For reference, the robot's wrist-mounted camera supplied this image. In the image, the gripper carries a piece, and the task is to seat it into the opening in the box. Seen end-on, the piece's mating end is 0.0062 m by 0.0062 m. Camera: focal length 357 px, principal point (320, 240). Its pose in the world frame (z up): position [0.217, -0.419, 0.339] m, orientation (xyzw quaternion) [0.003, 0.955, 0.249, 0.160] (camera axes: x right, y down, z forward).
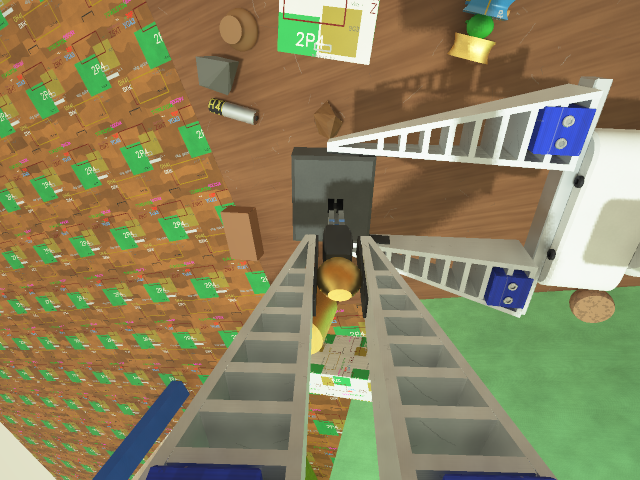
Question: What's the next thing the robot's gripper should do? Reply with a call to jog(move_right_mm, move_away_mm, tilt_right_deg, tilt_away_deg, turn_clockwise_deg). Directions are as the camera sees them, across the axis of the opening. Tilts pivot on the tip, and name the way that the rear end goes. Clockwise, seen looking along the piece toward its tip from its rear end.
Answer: jog(0.0, 0.0, 0, 0, 0)
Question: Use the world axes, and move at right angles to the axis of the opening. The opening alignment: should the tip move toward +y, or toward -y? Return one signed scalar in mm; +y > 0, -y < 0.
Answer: 0.0
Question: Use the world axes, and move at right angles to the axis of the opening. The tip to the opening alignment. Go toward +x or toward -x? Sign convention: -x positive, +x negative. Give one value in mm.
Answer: 0.0
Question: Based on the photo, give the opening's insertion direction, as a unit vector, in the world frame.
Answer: [0.29, 0.00, -0.96]
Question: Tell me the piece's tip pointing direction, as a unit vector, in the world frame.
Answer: [0.29, 0.00, -0.96]
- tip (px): (335, 216)
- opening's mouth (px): (335, 206)
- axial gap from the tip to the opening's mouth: 11.7 mm
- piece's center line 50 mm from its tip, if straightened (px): (339, 284)
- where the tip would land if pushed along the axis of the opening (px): (335, 206)
